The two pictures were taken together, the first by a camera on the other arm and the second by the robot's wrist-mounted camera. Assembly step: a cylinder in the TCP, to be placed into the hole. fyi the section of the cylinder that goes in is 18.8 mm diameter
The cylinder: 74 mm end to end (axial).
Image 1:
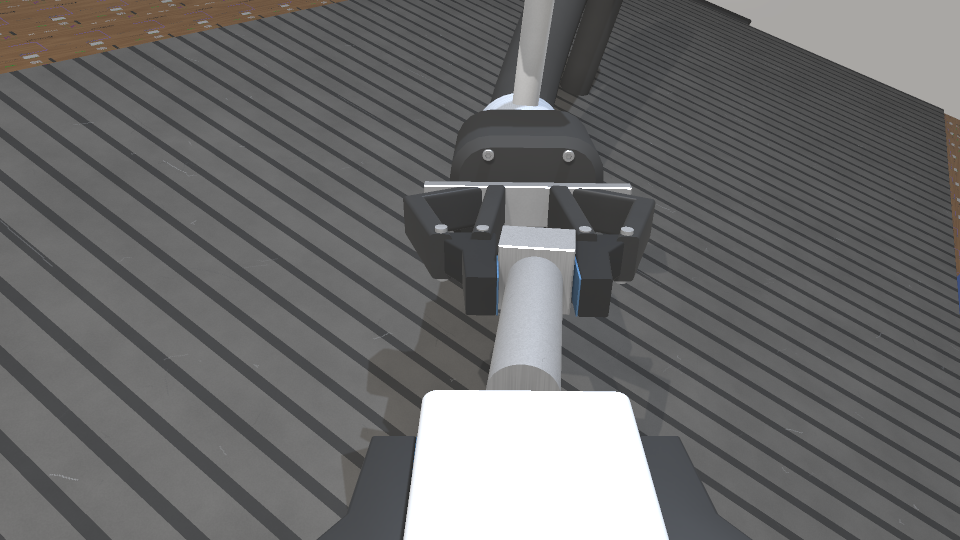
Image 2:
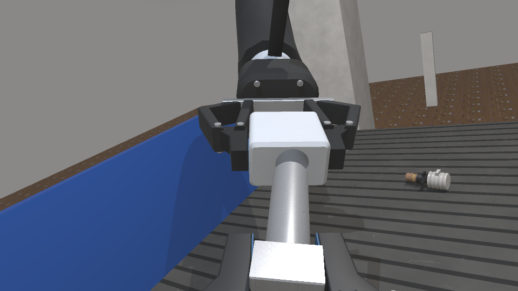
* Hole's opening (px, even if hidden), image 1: [516, 425]
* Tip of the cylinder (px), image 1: [523, 394]
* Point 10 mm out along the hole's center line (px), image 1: [515, 395]
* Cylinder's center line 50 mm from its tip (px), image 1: [533, 292]
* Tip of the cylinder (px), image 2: [290, 175]
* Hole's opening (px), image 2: [292, 163]
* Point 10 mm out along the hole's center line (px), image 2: [294, 173]
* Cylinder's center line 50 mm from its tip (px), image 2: [287, 248]
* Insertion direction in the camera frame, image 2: [-0.01, -0.48, 0.88]
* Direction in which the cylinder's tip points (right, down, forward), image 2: [0.11, -0.53, 0.84]
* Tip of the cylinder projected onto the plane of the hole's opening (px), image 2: [288, 164]
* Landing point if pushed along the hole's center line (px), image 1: [525, 427]

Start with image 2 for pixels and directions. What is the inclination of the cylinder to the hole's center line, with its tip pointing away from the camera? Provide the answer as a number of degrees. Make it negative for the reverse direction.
-2
